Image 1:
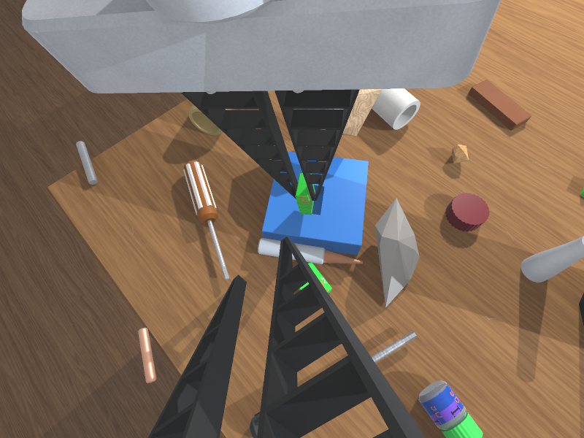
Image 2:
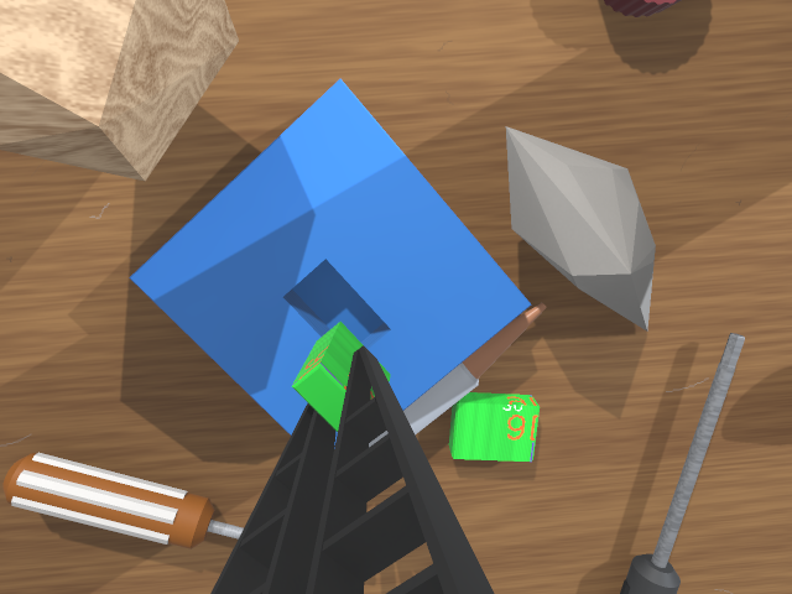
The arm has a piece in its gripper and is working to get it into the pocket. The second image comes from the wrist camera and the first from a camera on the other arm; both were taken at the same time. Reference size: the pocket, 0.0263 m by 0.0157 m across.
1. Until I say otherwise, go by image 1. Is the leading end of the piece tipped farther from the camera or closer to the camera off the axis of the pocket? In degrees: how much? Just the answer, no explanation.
Closer, 1.2°

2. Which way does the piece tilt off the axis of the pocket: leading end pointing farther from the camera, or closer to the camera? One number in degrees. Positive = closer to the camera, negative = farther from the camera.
1.2

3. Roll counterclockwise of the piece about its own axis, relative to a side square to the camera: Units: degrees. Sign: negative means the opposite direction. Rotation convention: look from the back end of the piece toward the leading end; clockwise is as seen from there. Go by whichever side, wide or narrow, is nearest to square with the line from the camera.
-19.9
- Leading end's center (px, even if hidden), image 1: (308, 203)
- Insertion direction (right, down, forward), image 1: [0.02, 0.44, 0.90]
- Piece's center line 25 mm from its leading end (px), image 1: (303, 185)
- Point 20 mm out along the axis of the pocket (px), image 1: (313, 185)

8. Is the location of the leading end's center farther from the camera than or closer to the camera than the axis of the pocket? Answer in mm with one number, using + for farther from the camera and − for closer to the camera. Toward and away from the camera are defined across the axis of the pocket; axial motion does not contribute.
-9.7

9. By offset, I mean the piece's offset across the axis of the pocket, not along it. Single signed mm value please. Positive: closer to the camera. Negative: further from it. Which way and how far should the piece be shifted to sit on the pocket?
-9.7
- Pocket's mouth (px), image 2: (337, 313)
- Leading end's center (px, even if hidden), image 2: (354, 356)
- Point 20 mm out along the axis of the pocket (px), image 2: (331, 335)
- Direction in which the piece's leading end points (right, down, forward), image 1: [0.16, 0.47, 0.87]
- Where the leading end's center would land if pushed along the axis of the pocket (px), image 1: (307, 209)
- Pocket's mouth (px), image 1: (312, 199)
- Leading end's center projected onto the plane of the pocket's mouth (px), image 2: (355, 345)

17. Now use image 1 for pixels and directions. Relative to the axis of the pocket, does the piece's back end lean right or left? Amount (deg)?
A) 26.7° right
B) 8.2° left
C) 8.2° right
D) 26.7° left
B

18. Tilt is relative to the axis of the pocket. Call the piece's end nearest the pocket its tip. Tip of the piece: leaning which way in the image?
Right

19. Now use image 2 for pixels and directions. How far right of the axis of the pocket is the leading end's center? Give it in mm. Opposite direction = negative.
6.4

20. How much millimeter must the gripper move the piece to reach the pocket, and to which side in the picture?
6.4 mm to the left

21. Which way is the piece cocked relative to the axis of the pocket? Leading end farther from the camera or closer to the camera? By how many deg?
Closer, 6.3°

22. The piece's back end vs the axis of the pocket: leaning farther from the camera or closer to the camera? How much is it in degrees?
Farther, 6.3°
